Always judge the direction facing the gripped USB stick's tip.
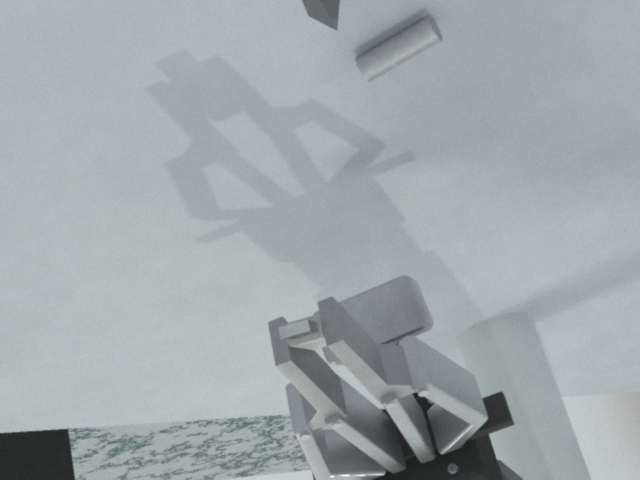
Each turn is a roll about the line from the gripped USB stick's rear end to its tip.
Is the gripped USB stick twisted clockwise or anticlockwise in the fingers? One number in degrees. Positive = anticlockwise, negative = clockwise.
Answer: -6
